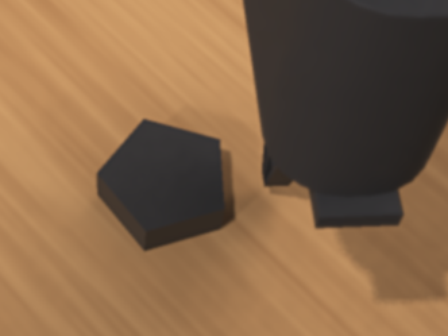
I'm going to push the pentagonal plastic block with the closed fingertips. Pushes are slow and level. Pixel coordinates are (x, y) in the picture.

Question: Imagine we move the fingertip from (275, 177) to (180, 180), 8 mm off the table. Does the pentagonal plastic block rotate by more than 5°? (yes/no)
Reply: no
